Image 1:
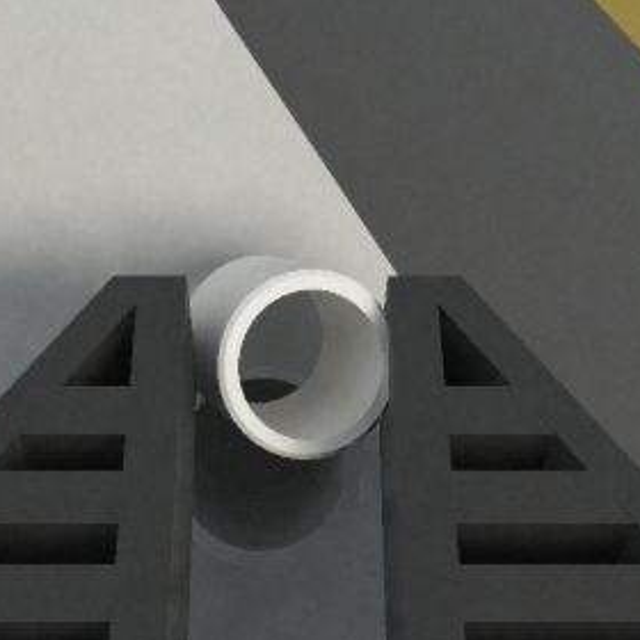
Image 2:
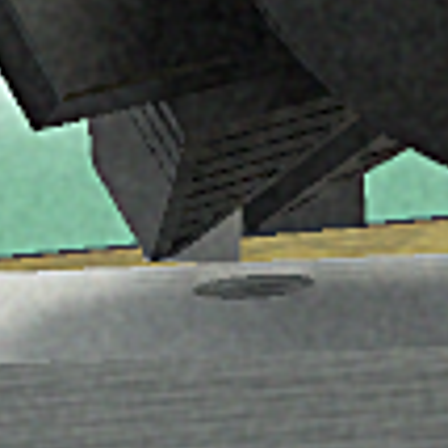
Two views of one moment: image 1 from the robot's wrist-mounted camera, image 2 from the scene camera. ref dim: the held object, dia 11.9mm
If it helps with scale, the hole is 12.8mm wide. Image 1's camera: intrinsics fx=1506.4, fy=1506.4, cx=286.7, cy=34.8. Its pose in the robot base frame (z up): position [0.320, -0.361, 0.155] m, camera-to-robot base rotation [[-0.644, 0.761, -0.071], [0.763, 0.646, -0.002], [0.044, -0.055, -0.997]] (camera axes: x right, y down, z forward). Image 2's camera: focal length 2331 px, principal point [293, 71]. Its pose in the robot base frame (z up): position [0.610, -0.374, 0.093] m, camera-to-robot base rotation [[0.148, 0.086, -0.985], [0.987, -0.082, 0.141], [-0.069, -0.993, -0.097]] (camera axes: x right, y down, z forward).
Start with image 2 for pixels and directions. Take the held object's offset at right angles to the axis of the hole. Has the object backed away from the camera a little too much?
Yes

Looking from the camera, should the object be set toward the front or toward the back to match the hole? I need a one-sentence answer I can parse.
It should be set toward the front.

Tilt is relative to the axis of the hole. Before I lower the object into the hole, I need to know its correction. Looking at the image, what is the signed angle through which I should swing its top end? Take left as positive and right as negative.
6°
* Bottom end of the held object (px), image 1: [260, 337]
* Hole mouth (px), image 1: [262, 467]
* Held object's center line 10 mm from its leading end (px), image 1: [291, 354]
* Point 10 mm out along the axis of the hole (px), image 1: [266, 501]
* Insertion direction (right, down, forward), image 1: [-0.04, 0.06, 1.00]
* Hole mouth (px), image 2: [254, 286]
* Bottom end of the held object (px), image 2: [191, 261]
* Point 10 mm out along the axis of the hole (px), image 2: [248, 202]
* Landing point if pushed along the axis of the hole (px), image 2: [193, 280]
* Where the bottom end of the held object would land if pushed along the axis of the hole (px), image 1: [259, 332]

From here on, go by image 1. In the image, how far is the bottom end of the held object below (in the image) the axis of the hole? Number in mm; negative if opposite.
-9.9

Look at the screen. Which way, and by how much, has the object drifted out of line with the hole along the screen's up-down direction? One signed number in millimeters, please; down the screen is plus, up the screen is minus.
-9.9 mm
